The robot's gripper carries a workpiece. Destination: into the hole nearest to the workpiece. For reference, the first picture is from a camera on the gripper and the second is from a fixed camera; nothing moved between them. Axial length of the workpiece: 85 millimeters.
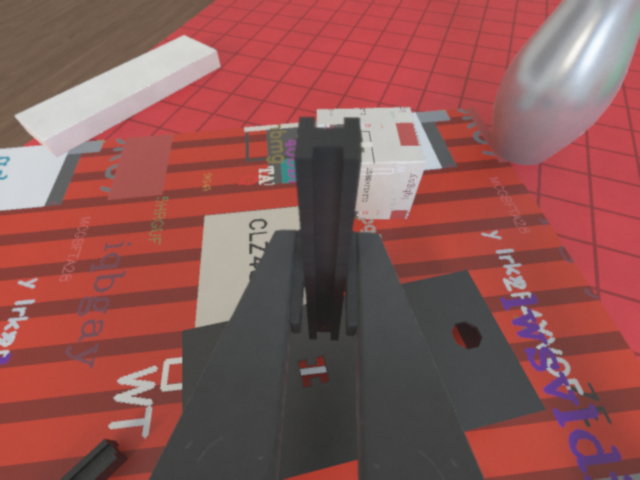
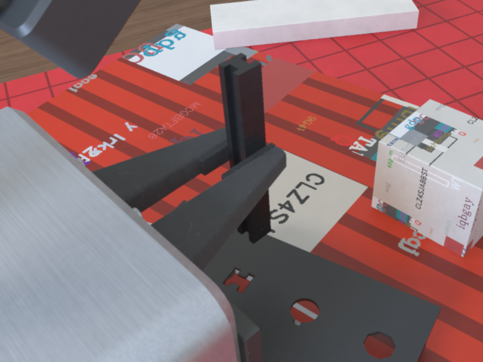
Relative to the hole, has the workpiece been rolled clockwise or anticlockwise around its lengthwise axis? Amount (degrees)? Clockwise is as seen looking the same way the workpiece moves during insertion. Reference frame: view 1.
16° clockwise
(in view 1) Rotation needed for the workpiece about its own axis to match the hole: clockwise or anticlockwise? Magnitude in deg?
16° anticlockwise
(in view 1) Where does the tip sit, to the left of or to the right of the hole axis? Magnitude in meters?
0.004 m right
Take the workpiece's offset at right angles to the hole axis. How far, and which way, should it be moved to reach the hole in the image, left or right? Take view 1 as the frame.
4 mm left
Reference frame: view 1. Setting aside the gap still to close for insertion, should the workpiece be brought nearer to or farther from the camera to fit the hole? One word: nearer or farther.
nearer
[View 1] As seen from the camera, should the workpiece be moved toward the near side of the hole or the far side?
near
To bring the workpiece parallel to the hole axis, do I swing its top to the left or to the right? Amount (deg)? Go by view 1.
0°
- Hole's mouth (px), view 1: (313, 370)
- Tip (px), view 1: (324, 326)
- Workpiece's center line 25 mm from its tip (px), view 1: (324, 296)
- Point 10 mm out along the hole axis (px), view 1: (313, 364)
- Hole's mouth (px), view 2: (238, 279)
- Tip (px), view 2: (254, 231)
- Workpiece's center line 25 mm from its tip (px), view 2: (250, 190)
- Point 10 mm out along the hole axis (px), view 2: (236, 265)
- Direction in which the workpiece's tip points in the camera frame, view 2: [0.07, 0.74, 0.67]
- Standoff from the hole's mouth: 0.029 m
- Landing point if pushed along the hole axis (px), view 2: (257, 273)
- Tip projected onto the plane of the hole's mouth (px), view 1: (323, 350)
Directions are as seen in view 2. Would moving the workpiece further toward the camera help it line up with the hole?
Yes
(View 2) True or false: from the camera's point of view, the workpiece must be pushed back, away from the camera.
False
